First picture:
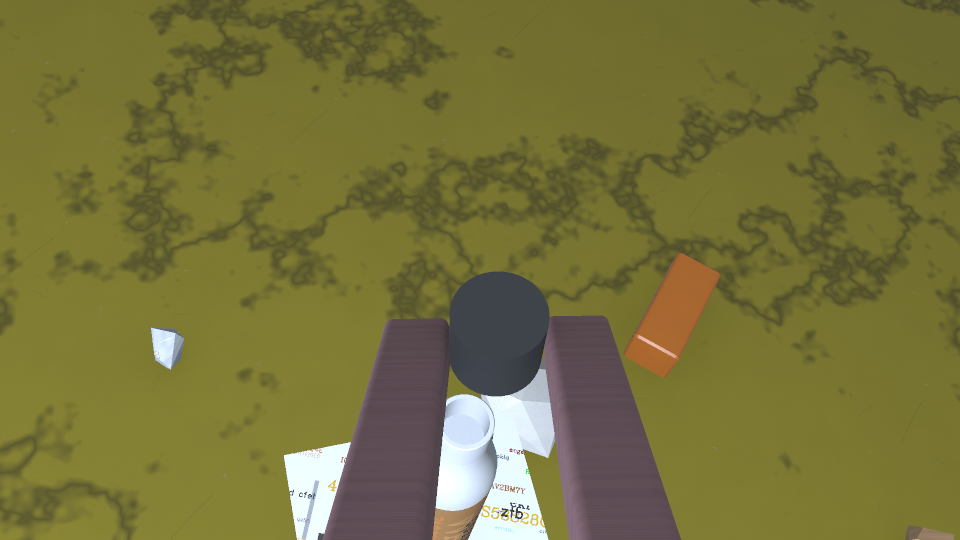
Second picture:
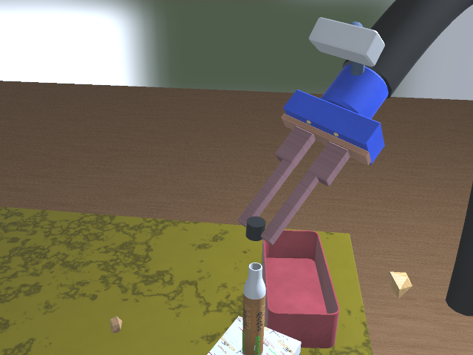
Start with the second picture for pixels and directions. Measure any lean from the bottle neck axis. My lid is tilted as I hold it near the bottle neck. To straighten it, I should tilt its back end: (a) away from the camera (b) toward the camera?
a
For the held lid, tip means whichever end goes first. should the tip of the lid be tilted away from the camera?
no
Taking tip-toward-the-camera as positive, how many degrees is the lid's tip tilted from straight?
-4.1 degrees
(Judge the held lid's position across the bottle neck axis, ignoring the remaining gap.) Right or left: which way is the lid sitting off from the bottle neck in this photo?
left
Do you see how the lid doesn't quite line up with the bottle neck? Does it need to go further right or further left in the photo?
It needs to go further right.
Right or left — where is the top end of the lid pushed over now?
It is pushed over to the right.
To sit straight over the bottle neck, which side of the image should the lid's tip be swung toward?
Right
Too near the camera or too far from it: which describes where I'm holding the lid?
Too far from it.
